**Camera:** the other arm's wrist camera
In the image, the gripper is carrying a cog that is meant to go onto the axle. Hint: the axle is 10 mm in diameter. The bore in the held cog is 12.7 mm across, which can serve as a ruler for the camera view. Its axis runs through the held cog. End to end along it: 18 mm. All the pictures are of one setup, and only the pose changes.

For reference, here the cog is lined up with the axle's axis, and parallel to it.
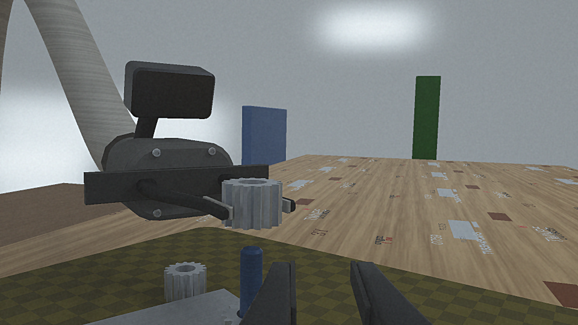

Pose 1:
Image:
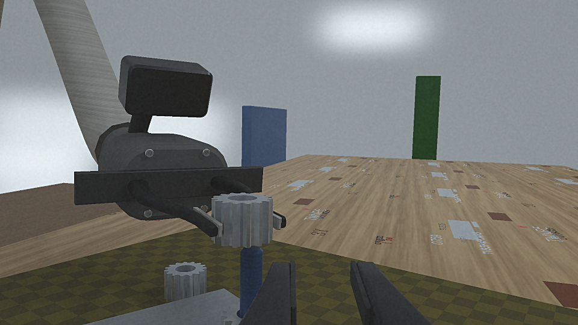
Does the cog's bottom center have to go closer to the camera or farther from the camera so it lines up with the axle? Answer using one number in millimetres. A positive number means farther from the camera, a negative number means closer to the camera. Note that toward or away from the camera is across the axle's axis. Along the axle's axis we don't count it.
2.4
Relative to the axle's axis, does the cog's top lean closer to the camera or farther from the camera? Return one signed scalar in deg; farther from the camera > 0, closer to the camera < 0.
0
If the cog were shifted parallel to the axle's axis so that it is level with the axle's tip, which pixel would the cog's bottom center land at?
(242,249)
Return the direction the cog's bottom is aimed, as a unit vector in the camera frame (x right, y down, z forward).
[-0.02, 0.99, 0.10]
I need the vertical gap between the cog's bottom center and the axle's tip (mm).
4.9 mm

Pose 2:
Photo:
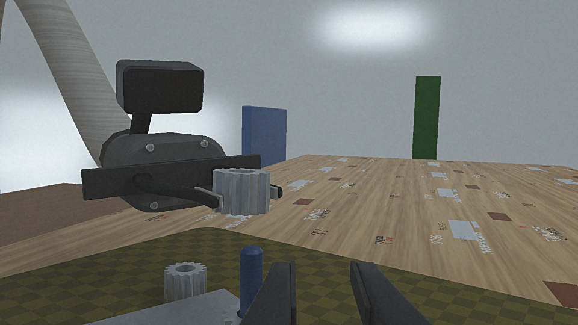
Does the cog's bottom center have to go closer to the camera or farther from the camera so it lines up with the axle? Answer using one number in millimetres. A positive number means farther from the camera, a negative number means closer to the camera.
-10.1
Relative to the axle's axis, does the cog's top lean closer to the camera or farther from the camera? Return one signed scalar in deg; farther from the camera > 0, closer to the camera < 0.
1
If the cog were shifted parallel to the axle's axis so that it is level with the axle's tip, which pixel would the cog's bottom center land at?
(240,241)
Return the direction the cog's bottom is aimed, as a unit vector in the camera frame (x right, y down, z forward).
[-0.04, 1.00, 0.09]
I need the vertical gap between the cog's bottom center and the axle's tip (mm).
14.9 mm

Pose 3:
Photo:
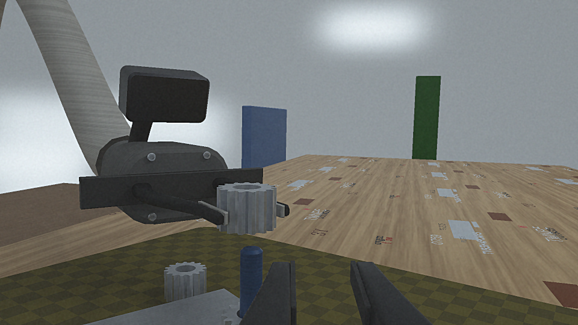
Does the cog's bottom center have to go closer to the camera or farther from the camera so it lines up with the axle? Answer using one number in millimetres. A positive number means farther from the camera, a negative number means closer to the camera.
-2.8
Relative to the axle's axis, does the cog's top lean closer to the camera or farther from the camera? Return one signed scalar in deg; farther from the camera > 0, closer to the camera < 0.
0
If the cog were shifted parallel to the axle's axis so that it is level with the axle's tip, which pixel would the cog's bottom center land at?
(246,246)
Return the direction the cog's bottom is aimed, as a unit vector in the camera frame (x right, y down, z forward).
[-0.02, 0.99, 0.11]
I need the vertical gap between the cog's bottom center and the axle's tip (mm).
8.8 mm

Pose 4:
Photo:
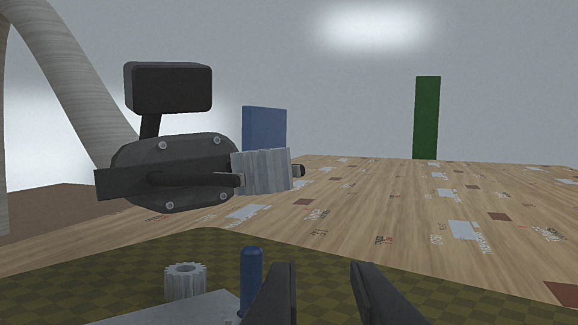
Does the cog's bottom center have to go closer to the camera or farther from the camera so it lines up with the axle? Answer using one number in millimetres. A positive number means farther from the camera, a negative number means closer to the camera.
-2.1
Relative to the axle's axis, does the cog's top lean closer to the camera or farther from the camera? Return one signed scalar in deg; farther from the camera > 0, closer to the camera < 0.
3
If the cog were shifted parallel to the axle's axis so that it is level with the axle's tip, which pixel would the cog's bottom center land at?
(263,246)
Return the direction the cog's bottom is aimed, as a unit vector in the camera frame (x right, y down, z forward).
[0.10, 0.99, 0.06]
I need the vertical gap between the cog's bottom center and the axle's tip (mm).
25.2 mm

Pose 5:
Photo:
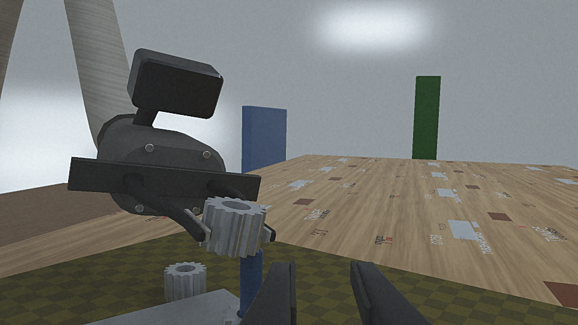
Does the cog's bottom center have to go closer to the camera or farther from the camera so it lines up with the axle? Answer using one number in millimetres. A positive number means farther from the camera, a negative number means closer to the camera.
4.3
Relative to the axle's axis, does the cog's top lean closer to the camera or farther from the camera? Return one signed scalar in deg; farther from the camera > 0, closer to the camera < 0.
-3
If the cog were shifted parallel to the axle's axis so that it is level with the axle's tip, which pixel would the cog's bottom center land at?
(228,251)
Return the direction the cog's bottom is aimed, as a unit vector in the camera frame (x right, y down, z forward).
[-0.20, 0.97, 0.13]
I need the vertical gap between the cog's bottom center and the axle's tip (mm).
2.6 mm
